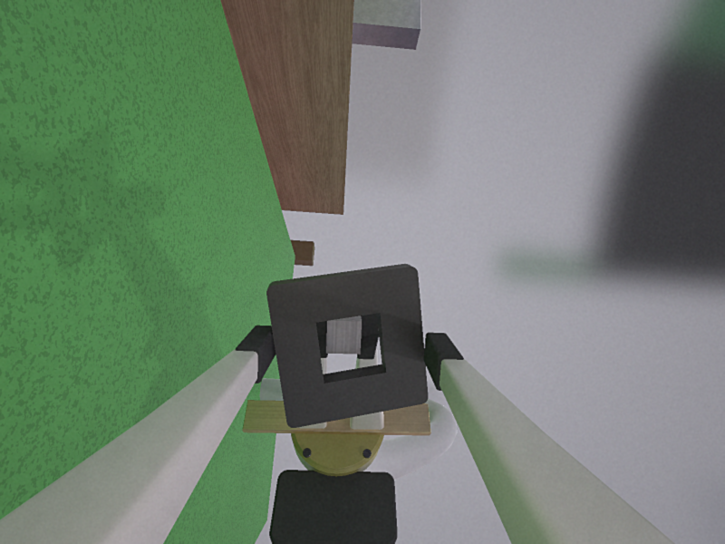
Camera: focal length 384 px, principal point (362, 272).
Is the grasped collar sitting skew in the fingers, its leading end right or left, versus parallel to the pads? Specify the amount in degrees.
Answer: 8° left
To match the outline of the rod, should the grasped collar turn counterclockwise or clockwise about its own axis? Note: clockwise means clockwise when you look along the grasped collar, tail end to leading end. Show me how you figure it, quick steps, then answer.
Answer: Across its leading end, its midline runs from (278, 352) to (416, 329)
Matched to the rod, that would run from (277, 341) to (417, 340)
So it's rolled about 9° counterclockwise
Answer: Clockwise
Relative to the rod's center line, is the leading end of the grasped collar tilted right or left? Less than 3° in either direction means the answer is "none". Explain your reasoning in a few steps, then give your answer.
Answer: Leading end at (349, 340)
10 mm back along its center line: (353, 351)
If it were straight, that would be at (349, 351)
The difference has a component of 3.6 px right
At about 3.28 px/mm, that's 3.6 / 3.28 = 1.1 mm
Its tail end leans asin(1.1 / 10) = 6° that way, so its leading end points left
Answer: Left
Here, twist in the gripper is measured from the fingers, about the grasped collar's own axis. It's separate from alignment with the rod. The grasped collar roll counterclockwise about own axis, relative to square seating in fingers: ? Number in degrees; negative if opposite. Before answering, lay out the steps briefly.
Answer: Across its leading end, its midline runs from (278, 352) to (416, 329)
Square in the fingers, that would run from (277, 341) to (417, 340)
So it's rolled about 9° counterclockwise
Answer: 9
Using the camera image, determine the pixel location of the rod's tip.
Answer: (343, 337)
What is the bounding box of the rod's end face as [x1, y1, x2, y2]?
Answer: [326, 320, 361, 354]
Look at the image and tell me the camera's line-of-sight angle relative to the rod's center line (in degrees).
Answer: 19
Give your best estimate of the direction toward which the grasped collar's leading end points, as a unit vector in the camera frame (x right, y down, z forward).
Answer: [-0.16, -0.16, 0.97]
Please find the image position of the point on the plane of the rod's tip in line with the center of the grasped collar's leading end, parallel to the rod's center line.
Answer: (349, 337)
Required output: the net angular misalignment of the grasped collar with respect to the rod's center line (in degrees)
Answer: 6
